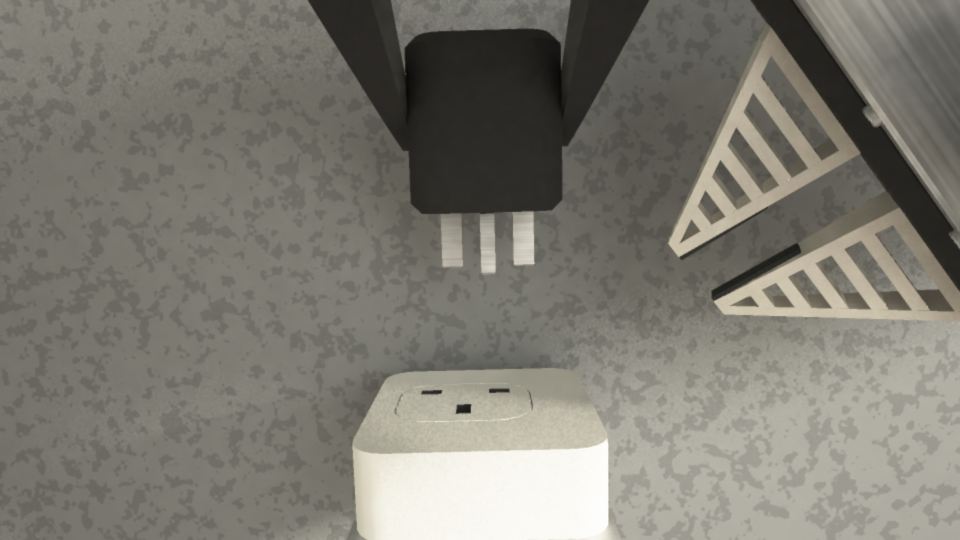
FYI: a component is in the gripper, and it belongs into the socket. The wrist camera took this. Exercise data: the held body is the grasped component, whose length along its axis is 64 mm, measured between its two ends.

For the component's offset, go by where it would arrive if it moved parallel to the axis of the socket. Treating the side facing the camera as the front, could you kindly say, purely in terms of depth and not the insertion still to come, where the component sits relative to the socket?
In front of it

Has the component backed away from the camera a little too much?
No

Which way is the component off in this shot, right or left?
It's off to the right.

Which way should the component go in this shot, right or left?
It should go left.

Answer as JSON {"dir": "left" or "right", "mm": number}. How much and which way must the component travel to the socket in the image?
{"dir": "left", "mm": 8.5}
